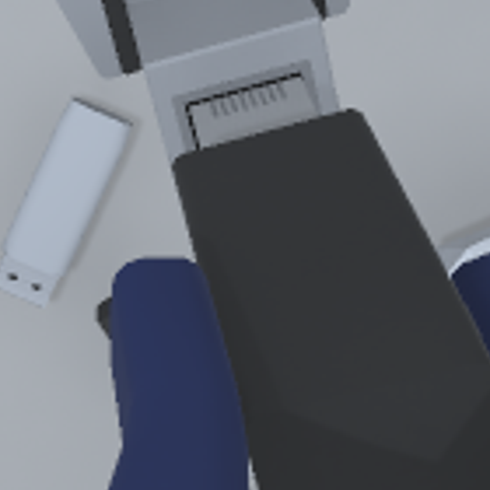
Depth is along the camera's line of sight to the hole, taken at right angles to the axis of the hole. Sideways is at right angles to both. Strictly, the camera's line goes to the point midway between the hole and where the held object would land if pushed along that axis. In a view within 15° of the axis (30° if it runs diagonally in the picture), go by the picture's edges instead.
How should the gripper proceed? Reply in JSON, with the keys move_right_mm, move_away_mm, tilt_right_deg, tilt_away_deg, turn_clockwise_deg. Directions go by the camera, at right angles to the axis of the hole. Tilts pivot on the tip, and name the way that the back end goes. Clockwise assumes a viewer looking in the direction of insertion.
{"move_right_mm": -0.1, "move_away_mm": 0.0, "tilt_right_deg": 0, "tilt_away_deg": 0, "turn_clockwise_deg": 0}
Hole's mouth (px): (249, 117)
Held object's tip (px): (250, 117)
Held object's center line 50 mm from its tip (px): (371, 432)
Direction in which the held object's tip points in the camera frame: [-0.02, -0.48, 0.87]
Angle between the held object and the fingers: 3°
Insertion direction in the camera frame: [-0.03, -0.48, 0.88]

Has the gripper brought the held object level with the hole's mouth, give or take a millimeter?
Yes
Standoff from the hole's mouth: 0.2 mm
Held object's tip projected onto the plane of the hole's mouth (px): (250, 117)
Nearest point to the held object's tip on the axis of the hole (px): (249, 118)
